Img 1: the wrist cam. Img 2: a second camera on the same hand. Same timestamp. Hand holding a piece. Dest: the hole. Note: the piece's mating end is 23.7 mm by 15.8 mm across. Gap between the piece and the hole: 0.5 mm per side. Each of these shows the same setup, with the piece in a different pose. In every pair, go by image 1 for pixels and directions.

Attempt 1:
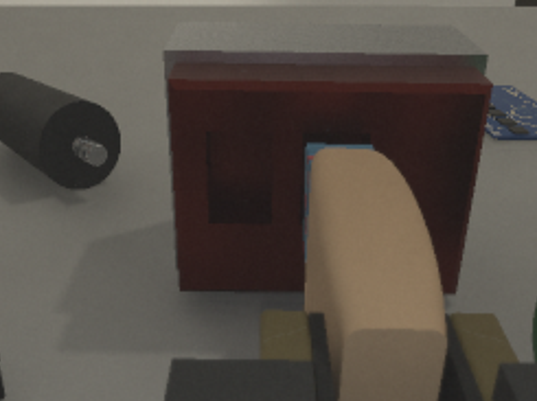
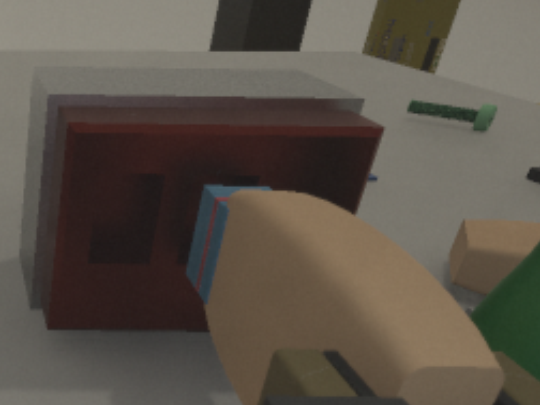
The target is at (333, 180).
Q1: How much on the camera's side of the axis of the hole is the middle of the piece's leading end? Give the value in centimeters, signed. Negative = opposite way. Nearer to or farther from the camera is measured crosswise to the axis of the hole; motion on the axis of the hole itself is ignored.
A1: 0.00
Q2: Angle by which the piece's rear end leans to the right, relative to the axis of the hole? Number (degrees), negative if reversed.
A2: 0
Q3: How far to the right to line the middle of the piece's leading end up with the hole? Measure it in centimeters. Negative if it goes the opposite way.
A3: 0.00
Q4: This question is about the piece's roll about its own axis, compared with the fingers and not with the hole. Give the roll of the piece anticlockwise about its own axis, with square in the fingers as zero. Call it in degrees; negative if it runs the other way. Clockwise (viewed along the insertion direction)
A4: 0

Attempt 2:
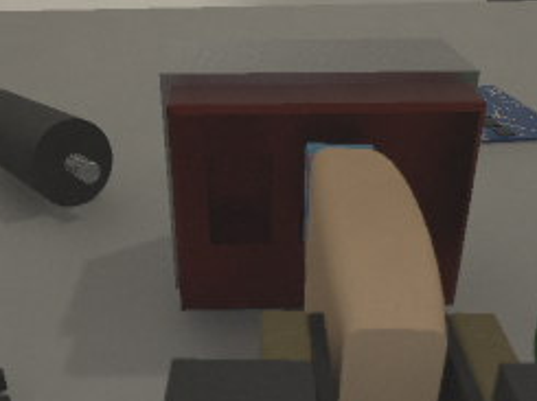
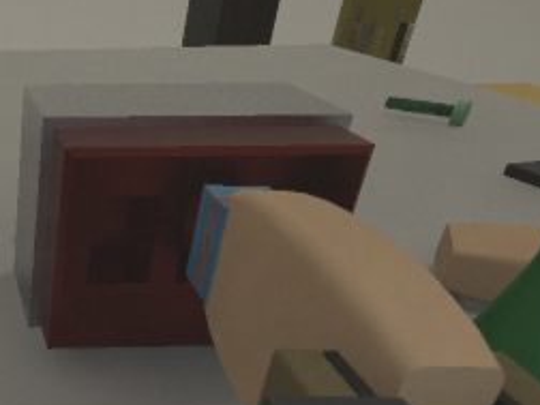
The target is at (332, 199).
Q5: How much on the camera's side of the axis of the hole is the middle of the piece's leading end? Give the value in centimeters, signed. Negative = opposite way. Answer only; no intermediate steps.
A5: 0.48
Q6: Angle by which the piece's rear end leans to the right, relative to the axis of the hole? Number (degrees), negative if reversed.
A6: -2
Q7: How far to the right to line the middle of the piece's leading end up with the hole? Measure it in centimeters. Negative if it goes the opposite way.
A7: -0.15
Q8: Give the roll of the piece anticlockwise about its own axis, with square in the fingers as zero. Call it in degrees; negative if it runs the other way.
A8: 0

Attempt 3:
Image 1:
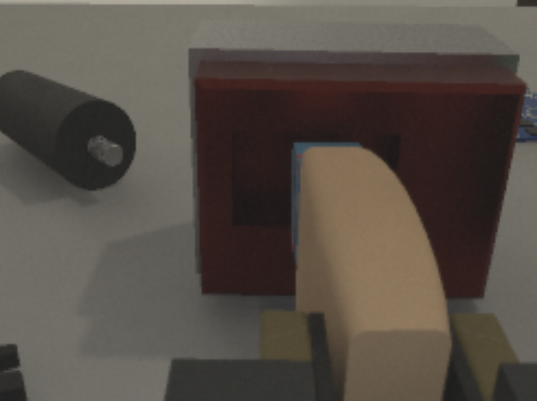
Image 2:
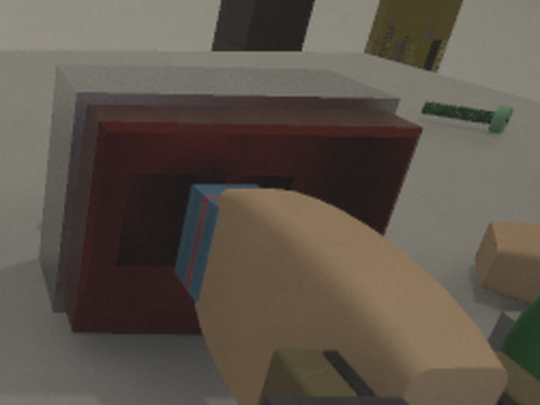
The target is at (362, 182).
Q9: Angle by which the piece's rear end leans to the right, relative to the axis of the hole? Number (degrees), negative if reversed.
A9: 2
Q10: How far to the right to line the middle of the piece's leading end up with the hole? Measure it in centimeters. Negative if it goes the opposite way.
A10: 0.97
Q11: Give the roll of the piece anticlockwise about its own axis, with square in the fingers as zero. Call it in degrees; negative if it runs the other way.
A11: 0

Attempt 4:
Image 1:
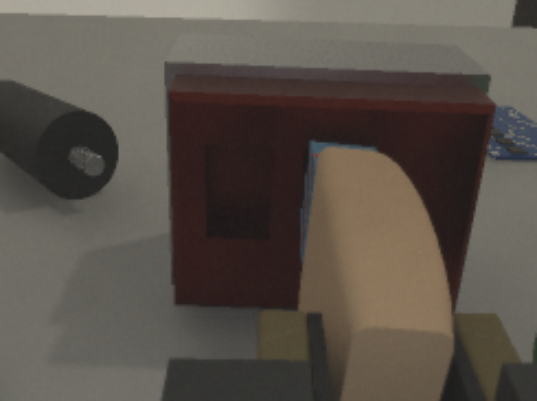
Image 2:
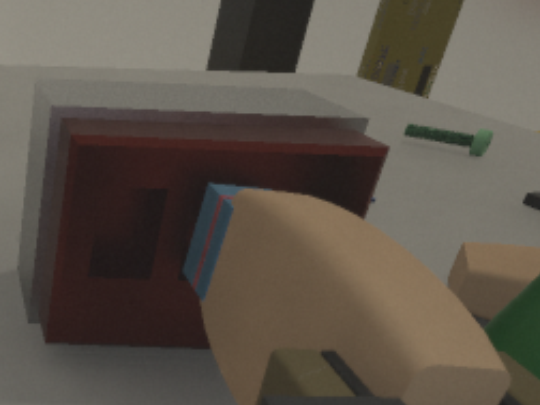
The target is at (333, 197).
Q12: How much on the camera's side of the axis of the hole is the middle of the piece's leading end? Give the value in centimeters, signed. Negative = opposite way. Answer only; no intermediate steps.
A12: 0.27
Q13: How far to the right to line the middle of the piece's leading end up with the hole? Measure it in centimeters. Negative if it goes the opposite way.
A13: -0.09
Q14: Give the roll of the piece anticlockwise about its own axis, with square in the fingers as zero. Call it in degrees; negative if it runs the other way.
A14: -5
